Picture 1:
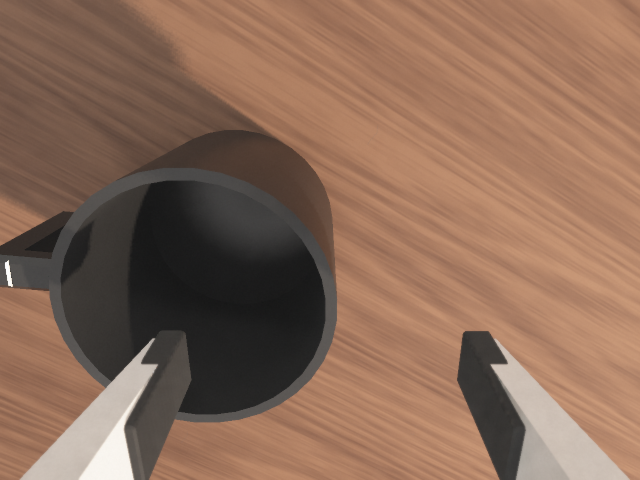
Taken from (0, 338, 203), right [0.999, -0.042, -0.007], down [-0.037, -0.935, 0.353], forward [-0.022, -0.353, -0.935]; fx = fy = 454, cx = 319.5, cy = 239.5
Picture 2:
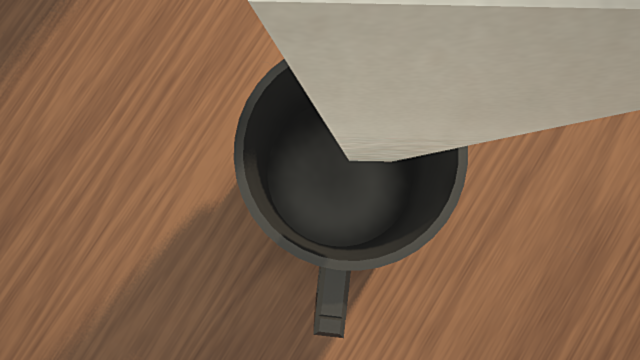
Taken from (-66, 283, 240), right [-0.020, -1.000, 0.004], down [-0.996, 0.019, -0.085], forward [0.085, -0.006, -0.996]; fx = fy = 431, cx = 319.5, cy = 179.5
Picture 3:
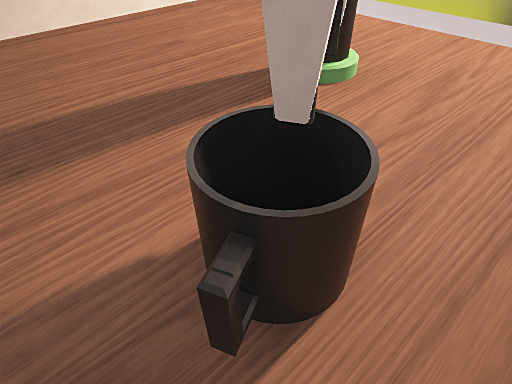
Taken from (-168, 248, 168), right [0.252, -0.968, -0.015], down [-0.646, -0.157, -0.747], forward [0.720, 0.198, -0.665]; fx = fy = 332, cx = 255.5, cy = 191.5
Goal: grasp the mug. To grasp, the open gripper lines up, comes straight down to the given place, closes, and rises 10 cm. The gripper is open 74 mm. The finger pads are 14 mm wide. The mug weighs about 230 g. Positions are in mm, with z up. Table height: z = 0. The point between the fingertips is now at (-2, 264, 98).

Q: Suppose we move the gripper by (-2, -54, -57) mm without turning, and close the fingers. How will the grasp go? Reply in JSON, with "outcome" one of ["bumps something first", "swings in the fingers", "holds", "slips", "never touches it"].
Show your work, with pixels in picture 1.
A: Open fingertips: (238, 382) and (408, 382)
Their height above the table: 40 mm
Way in: clear.
Between the pads: nothing. They close 8 mm to the side of it.
Answer: {"outcome": "never touches it"}

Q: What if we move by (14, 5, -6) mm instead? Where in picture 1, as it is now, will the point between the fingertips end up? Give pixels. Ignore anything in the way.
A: (372, 326)

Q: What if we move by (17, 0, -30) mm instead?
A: (373, 301)

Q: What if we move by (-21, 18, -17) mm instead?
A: (250, 271)
